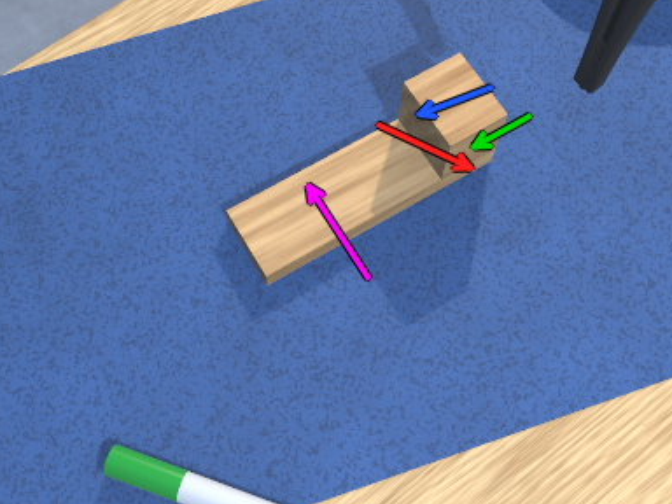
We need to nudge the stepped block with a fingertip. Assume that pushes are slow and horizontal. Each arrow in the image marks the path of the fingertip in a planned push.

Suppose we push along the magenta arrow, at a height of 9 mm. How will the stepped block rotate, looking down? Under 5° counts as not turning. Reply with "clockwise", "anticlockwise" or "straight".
clockwise
